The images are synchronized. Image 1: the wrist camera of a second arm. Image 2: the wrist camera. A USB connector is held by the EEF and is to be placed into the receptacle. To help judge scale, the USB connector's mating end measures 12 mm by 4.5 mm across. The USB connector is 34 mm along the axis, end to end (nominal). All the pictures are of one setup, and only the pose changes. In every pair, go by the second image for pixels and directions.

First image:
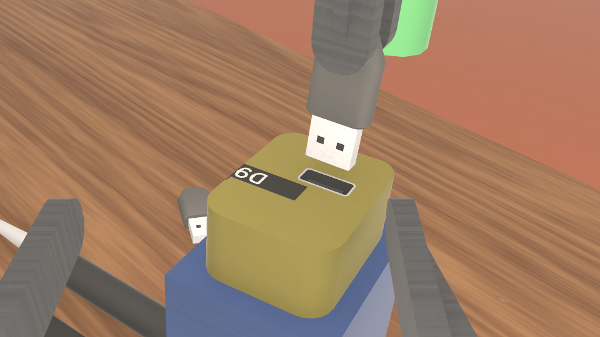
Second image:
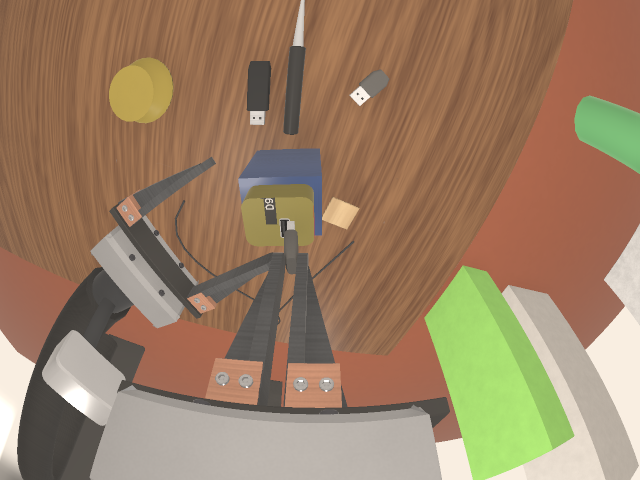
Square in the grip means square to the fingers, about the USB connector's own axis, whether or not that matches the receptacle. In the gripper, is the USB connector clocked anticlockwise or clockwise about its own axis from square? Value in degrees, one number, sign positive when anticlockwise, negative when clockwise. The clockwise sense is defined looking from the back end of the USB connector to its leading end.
-0.1
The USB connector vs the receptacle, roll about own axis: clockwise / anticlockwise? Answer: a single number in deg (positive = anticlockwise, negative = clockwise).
0.0
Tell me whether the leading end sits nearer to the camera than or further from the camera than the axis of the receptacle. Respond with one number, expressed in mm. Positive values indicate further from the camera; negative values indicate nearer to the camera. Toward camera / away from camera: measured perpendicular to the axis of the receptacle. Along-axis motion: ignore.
-2
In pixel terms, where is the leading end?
(291, 229)
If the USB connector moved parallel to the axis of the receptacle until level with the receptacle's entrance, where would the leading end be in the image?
(291, 226)

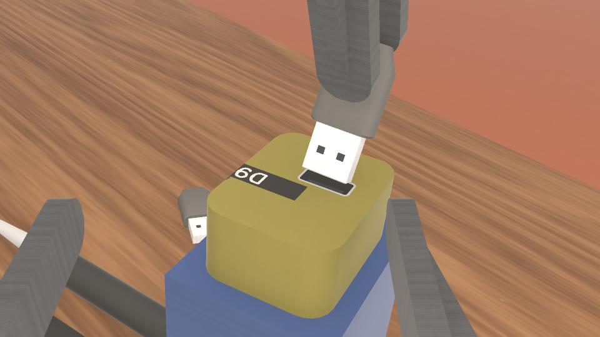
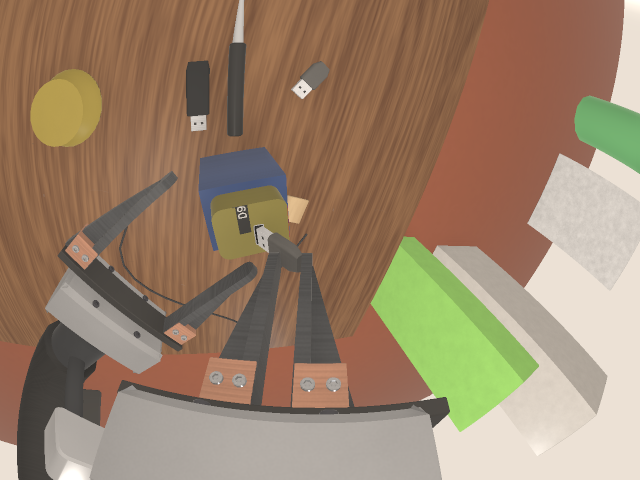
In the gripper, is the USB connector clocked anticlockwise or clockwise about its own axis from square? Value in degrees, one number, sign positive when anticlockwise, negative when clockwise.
-2.0
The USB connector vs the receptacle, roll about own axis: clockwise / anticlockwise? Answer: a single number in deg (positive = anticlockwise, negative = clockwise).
0.0
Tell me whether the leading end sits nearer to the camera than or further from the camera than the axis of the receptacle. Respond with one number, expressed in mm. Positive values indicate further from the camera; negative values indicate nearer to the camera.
0
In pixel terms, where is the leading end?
(260, 235)
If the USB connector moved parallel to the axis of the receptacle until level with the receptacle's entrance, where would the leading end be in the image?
(259, 234)

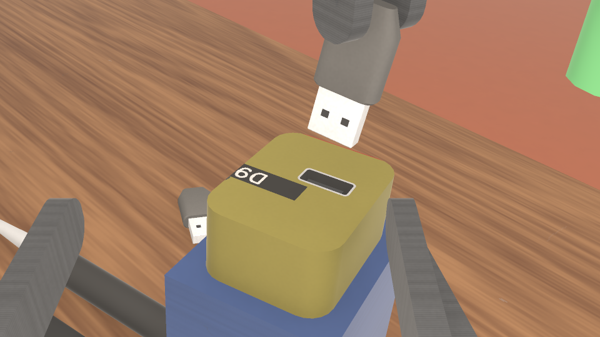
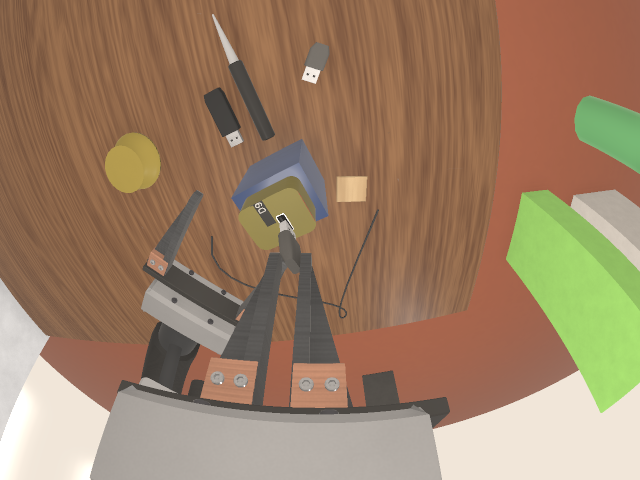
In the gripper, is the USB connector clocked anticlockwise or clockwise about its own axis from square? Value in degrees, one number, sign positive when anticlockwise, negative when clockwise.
25.2
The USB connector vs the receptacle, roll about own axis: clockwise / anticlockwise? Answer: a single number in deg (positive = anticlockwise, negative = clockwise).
-0.6
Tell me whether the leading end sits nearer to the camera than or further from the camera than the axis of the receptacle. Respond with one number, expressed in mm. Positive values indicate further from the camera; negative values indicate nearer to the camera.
-3
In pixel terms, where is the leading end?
(287, 228)
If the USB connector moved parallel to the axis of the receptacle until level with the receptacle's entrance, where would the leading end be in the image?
(288, 219)

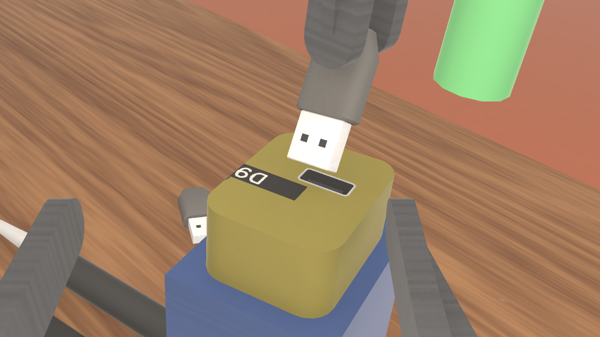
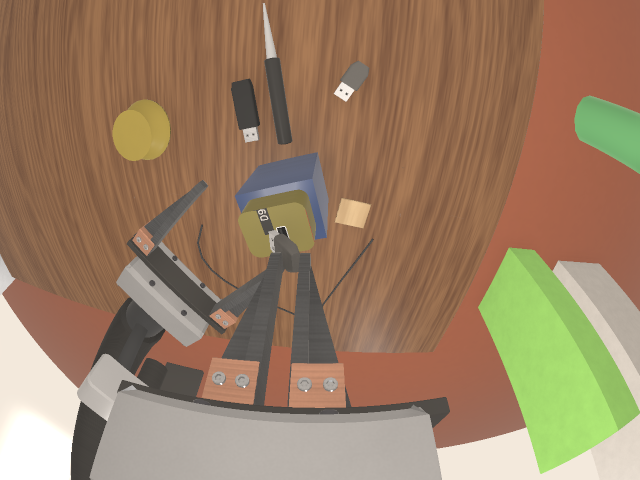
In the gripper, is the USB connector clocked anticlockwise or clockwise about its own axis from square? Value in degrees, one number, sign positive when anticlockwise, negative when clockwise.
1.8
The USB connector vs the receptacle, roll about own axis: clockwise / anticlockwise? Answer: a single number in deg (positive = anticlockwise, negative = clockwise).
-13.1
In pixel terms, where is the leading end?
(272, 239)
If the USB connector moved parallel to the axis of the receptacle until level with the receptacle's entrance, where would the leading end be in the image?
(274, 234)

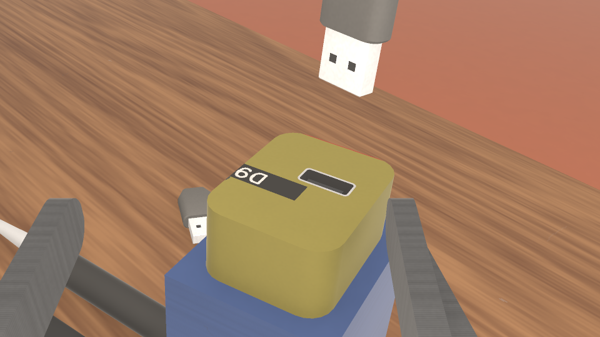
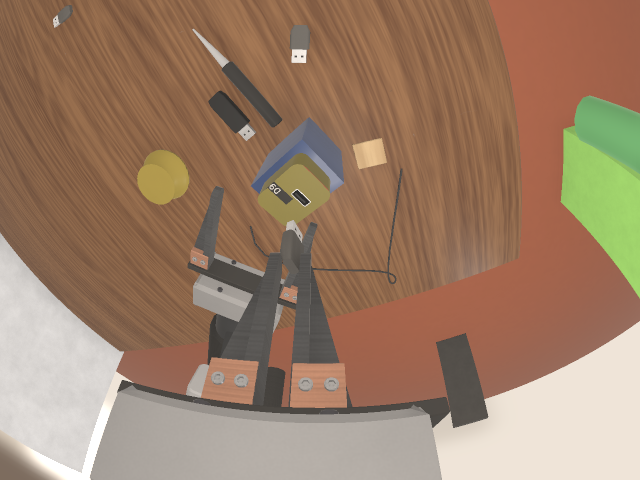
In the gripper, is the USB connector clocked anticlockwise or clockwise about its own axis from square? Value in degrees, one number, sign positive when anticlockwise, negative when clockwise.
24.2
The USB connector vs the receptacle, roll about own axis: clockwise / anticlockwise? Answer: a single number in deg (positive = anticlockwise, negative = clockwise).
-17.7
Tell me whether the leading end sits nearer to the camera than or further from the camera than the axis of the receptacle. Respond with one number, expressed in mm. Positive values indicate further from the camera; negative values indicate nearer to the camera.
5
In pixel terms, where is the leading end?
(294, 228)
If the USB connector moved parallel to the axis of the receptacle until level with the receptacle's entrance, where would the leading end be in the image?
(299, 203)

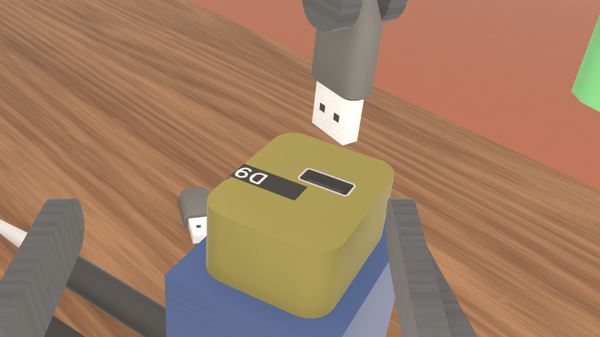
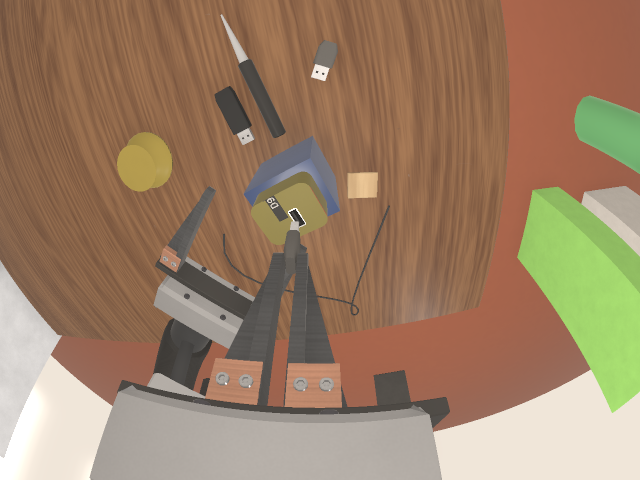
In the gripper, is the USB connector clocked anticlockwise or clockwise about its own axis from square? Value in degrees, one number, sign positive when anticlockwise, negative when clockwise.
0.0
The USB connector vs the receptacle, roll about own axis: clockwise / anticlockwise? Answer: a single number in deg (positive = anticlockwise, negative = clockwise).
-27.8
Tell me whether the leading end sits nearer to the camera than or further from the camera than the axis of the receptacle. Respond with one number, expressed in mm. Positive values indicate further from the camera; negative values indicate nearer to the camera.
0
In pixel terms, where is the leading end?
(295, 230)
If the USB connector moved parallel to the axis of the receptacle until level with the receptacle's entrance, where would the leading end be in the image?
(297, 218)
